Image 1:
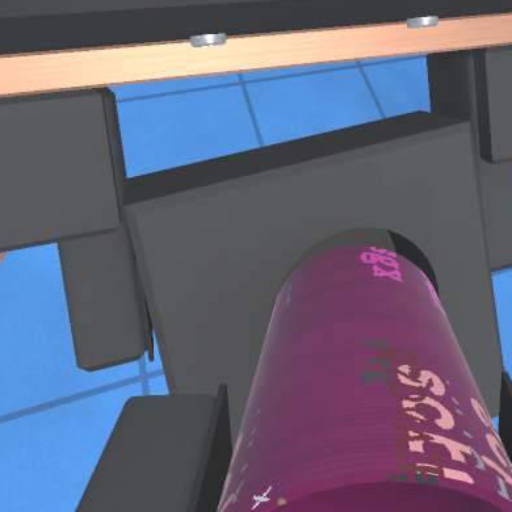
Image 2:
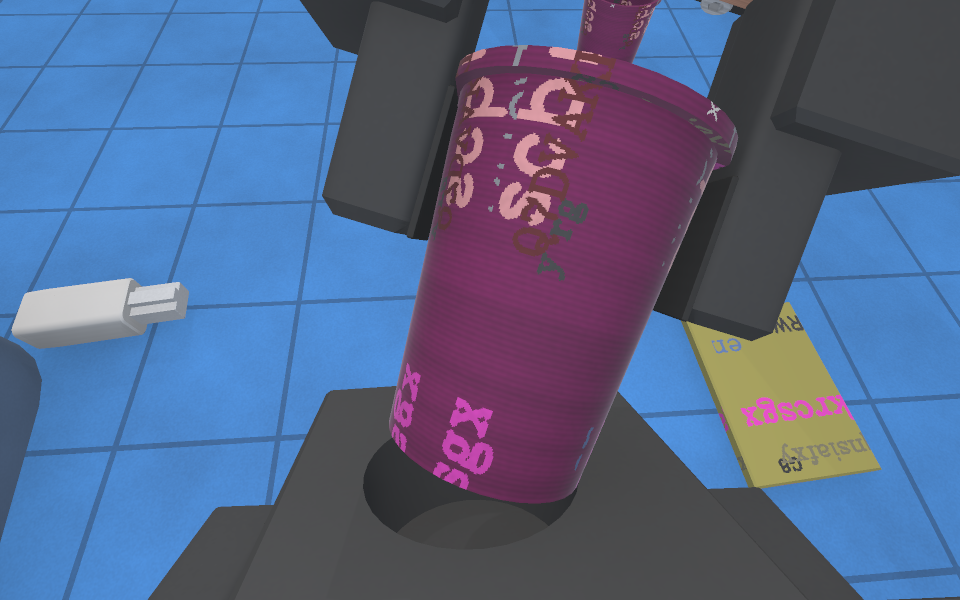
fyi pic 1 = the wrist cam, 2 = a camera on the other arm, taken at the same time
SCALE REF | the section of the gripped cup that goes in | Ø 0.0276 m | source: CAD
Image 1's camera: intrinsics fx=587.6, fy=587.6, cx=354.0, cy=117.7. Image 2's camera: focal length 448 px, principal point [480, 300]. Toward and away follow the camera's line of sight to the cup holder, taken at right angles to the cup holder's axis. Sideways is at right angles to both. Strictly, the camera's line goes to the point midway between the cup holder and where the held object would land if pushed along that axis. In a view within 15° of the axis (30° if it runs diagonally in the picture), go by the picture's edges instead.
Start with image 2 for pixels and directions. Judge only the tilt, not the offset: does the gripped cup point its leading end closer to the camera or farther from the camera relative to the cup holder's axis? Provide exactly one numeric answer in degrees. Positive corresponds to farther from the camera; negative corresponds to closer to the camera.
-8

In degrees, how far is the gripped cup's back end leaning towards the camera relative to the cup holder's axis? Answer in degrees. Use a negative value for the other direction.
-8

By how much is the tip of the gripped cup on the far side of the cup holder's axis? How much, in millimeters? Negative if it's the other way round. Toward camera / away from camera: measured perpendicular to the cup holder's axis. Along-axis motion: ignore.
-1.5

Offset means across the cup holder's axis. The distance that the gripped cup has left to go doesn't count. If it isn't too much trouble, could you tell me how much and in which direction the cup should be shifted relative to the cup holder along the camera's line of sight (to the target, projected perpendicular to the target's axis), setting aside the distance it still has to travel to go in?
1.5 mm away from the camera

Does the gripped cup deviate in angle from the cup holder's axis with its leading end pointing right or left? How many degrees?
left, 18 degrees

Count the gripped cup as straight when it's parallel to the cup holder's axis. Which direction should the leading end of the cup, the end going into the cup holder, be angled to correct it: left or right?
right
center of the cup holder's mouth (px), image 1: [358, 315]
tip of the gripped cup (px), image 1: [357, 322]
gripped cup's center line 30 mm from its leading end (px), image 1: [368, 479]
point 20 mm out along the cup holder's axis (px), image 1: [408, 375]
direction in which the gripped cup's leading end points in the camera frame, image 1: [-0.04, -0.26, 0.96]
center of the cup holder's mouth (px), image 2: [471, 466]
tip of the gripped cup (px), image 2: [483, 442]
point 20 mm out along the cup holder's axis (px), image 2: [467, 339]
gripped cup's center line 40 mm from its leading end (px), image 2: [571, 167]
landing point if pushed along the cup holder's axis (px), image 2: [484, 472]
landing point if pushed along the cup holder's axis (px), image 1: [347, 310]

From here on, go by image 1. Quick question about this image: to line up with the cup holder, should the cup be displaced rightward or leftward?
It should be displaced rightward.

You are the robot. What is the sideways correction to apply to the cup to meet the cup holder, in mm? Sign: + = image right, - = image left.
+0.8 mm

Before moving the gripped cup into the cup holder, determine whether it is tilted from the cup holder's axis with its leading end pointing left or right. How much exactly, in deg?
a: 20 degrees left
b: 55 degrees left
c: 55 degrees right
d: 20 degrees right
d

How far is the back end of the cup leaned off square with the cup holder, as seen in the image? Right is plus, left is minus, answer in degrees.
-20°
